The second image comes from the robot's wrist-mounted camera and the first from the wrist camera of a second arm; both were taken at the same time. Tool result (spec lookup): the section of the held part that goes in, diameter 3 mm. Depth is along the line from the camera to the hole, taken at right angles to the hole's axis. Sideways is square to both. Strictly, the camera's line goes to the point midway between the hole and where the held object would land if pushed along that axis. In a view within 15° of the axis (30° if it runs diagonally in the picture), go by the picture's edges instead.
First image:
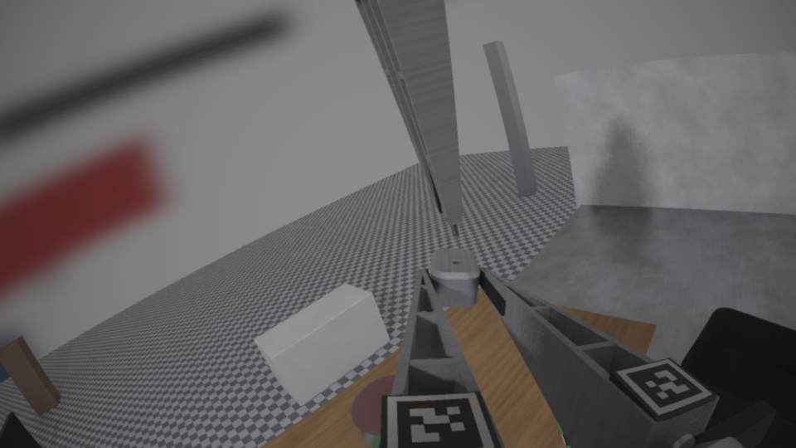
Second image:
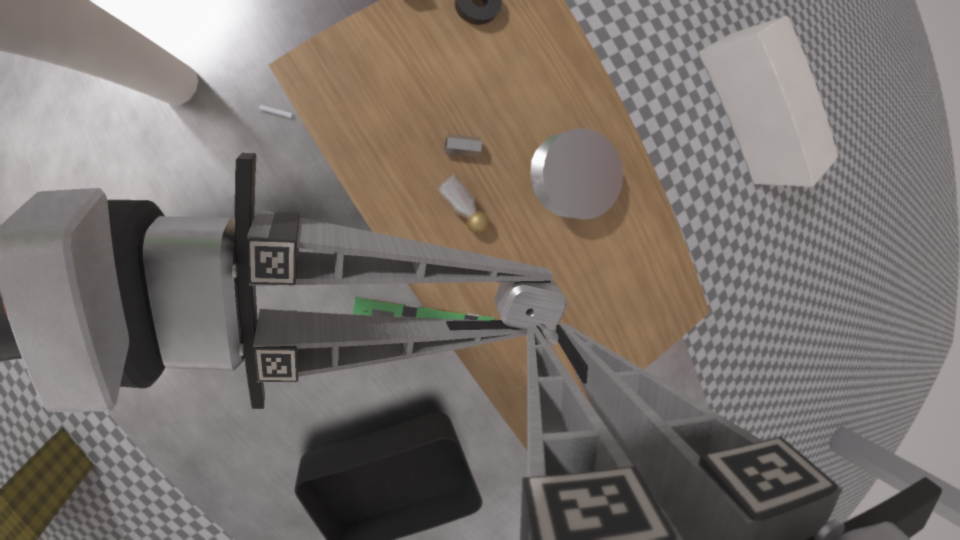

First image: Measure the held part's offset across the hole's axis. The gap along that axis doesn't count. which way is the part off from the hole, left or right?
left
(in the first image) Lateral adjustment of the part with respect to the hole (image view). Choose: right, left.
Right
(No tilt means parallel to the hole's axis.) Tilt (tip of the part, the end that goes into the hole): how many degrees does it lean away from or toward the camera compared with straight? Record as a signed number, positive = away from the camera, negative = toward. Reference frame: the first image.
14°
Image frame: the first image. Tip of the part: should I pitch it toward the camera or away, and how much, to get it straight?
Toward, 14°
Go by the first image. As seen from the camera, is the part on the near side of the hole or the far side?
far
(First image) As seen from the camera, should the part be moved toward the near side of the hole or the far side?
near
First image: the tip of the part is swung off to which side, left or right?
right
